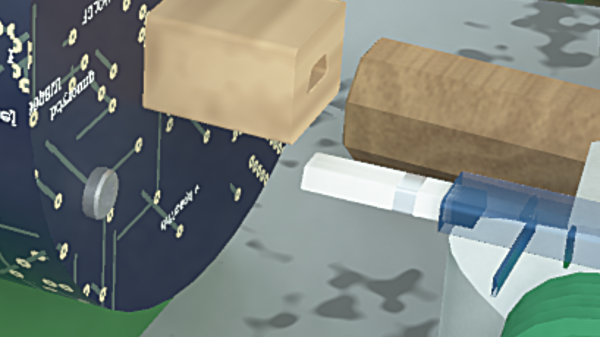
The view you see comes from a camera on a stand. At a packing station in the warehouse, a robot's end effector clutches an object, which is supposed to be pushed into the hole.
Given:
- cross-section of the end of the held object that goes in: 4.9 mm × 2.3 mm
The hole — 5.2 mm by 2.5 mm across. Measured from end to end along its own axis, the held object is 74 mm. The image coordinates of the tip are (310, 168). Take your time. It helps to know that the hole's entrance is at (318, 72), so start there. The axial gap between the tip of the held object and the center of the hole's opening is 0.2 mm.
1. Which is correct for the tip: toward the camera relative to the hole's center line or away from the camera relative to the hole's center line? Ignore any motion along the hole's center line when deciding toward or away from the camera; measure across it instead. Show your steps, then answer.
Tip at (310, 168), hole at (318, 72)
Gap along the axis ≈ 0.2 mm
Pushed straight in, it lands at (308, 168)
Its miss has a component of 13.1 px away from the camera
Scale that way ≈ 3.14 px/mm
Offset = 13.1 / 3.14 = 4.2 mm
So: Away

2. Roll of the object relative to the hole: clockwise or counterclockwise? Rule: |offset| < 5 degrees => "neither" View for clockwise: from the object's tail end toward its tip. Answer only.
neither

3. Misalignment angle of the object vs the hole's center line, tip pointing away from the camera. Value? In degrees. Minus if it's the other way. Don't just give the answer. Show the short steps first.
Tip at (310, 168)
20 mm back along its center line: (508, 214)
If it were straight, that would be at (506, 219)
The difference has a component of 0.8 px away from the camera
At about 2.25 px/mm, that's 0.8 / 2.25 = 0.4 mm
Its tail end leans asin(0.4 / 20) = 1° that way, so its tip points toward the camera
So: -1

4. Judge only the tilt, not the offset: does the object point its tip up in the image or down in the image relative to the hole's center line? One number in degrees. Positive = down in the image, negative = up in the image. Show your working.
Tip at (310, 168)
20 mm back along its center line: (508, 214)
If it were straight, that would be at (506, 219)
The difference has a component of 4.7 px up in the image
At about 10.61 px/mm, that's 4.7 / 10.61 = 0.4 mm
Its tail end leans asin(0.4 / 20) = 1° that way, so its tip points down in the image
So: 1
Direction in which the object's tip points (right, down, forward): [-0.93, -0.21, 0.29]
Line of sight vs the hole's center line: 72 degrees
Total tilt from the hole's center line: 2 degrees
